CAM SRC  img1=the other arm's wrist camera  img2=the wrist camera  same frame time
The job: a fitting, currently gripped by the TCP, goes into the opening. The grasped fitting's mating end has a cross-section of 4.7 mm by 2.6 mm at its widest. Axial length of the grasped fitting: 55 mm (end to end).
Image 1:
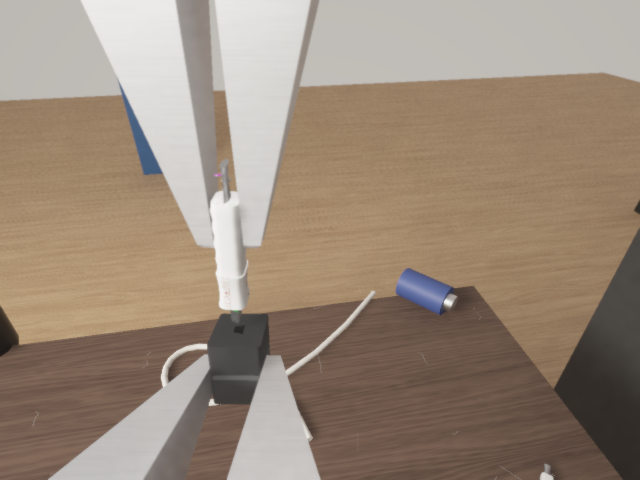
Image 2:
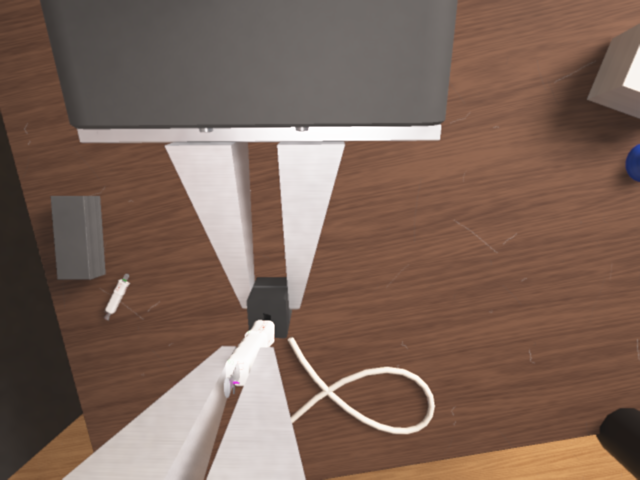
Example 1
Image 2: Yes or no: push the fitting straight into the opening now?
No. Tilt the fitting's tail end 7.0° right and 10.9° away from the camera, pivoting on its tip. Shift the fitting 1.5 mm left and 1.3 mm toward the camera. Then slide it straight in.
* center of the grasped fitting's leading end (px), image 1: (236, 320)
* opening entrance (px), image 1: (239, 329)
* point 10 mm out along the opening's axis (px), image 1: (237, 302)
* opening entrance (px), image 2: (267, 318)
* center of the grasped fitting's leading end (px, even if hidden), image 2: (269, 324)
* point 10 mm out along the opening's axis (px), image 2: (263, 331)
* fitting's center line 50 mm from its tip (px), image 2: (232, 379)
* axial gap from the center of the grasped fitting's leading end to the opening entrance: 1.9 mm
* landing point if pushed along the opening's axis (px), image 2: (269, 322)
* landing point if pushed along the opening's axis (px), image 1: (237, 326)

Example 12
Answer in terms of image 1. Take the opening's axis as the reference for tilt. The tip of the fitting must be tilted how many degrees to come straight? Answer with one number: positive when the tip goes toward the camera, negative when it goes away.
+12.9°

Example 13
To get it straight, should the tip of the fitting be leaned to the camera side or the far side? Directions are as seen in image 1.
Lean it 12.9° to the camera side.
